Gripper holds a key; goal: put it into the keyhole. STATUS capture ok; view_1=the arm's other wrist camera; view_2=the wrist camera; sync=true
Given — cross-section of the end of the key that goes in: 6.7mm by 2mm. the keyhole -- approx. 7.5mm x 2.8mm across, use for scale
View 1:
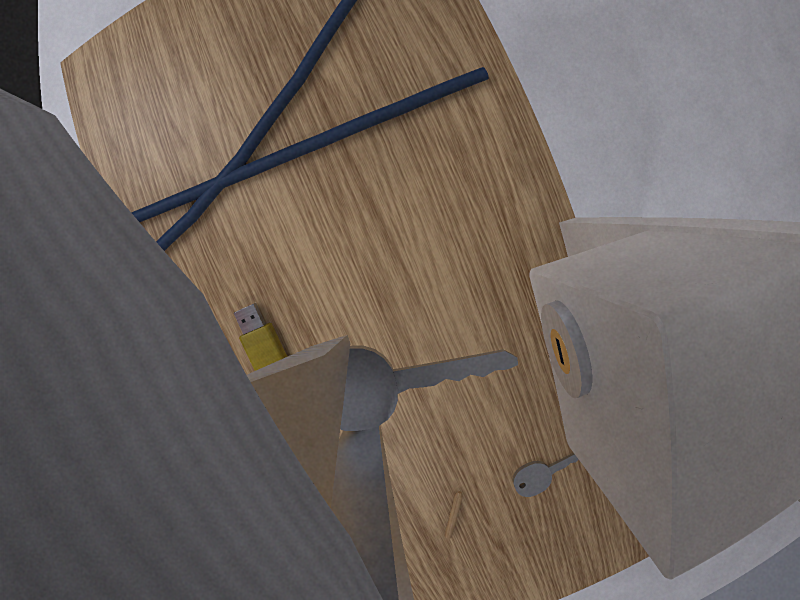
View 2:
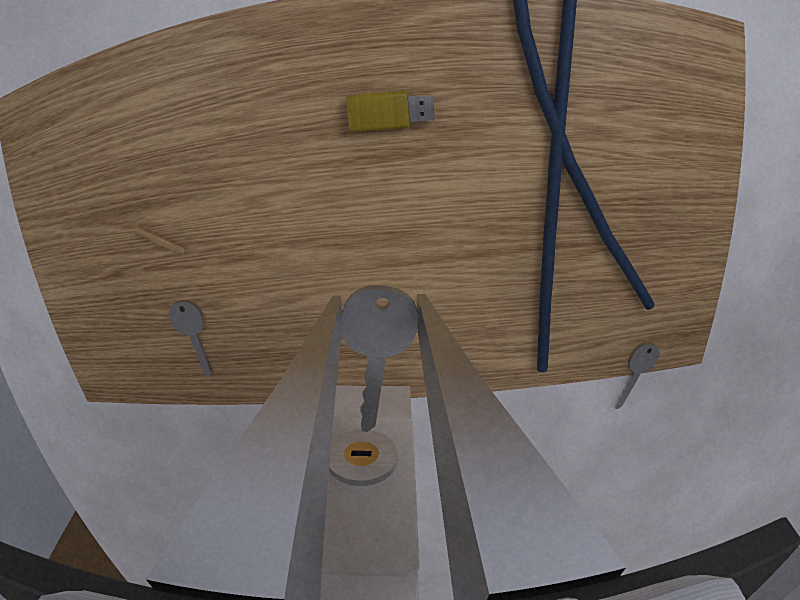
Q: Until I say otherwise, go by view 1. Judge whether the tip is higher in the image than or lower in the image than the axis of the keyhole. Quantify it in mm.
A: 1.6 mm higher

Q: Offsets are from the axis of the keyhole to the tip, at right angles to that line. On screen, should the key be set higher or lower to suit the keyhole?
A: lower

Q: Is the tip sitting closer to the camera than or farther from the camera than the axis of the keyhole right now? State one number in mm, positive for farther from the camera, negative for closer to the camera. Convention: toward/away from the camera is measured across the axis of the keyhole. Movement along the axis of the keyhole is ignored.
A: -0.6

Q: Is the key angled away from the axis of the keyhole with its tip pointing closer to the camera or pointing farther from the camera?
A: Farther

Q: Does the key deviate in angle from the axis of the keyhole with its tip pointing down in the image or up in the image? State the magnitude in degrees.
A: 7.4° down

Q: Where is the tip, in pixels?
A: (516,360)

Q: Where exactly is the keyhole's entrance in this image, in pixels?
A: (560,351)

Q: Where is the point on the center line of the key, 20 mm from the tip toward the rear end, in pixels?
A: (441,374)

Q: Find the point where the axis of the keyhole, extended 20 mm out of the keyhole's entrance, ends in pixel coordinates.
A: (489,376)

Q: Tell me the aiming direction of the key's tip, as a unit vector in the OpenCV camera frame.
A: [0.98, -0.17, -0.03]

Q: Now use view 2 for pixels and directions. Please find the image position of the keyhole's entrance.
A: (361,453)

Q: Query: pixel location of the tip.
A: (364,429)

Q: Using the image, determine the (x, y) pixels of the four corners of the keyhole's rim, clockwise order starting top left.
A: (351,450), (371,450), (371,456), (350,455)

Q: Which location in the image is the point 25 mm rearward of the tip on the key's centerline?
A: (372,371)

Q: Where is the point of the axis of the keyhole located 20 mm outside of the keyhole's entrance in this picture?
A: (358,412)

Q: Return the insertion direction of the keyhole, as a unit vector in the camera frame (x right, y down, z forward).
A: [-0.01, 0.90, 0.44]

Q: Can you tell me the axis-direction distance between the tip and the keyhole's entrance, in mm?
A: 12.1

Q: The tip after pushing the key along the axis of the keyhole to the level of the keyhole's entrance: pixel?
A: (366,453)

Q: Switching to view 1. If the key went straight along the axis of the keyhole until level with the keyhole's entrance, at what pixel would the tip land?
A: (558,345)

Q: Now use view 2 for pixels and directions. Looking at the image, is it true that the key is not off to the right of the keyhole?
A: No

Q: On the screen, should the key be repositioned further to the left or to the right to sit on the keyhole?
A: It should be repositioned further to the left.
